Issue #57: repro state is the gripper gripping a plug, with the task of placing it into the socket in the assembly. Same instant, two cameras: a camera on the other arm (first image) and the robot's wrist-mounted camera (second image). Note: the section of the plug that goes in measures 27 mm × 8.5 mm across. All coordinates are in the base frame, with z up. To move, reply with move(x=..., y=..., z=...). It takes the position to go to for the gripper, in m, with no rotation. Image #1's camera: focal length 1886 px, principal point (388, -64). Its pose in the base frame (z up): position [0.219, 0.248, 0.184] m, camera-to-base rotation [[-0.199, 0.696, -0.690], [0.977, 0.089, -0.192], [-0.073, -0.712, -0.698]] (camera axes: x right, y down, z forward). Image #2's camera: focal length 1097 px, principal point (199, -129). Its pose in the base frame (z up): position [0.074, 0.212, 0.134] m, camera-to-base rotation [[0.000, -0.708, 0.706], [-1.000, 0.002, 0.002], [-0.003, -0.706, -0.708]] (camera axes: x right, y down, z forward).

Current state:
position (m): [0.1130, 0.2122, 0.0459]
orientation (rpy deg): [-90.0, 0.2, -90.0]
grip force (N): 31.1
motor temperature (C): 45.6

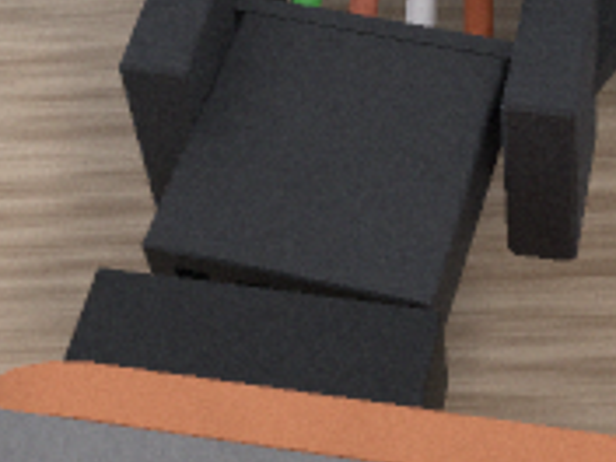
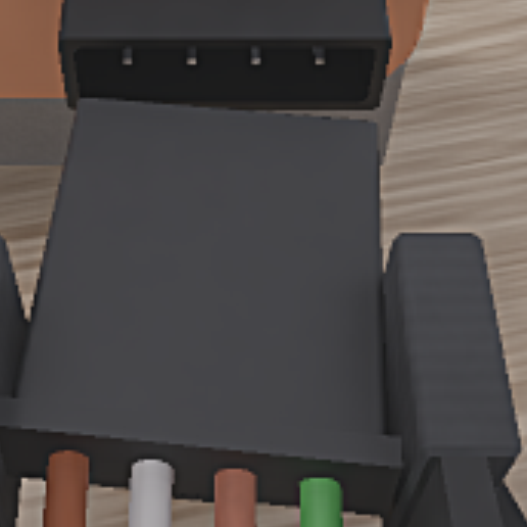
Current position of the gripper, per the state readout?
[0.1130, 0.2122, 0.0459]
